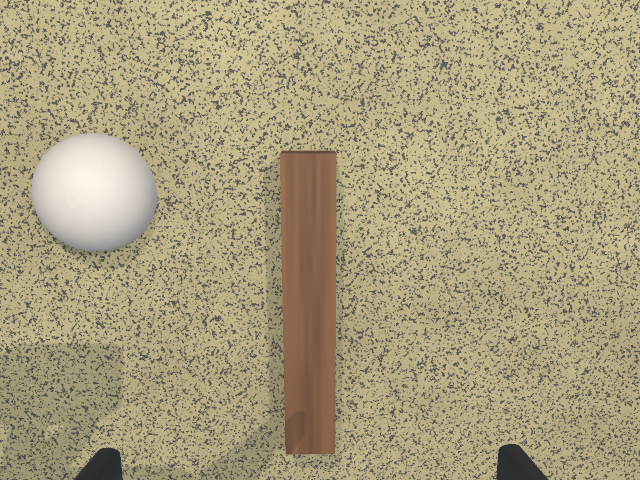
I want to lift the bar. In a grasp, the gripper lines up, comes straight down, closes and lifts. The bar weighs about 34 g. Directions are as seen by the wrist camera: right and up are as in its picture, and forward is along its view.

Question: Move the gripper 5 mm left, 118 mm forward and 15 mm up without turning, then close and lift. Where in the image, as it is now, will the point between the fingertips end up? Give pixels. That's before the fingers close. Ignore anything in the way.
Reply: (303, 317)

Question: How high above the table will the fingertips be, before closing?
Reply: 11 mm

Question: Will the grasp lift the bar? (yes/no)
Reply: yes
